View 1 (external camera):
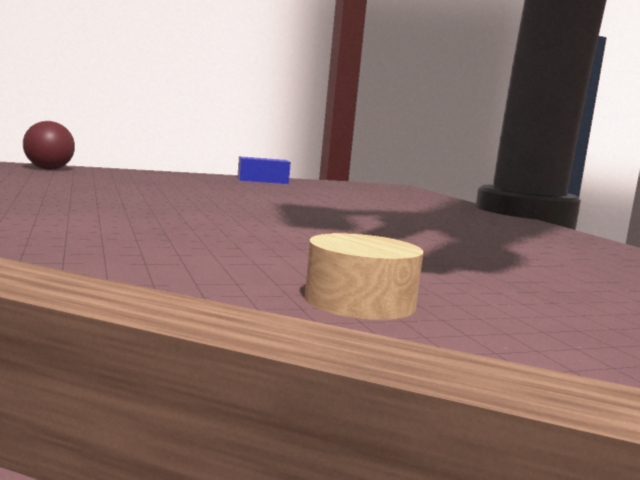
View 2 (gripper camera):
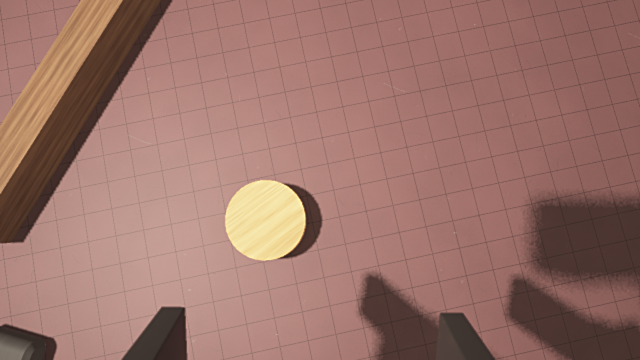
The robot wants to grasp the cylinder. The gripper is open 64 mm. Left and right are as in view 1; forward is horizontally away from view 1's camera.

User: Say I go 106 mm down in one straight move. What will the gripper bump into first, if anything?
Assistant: Nothing
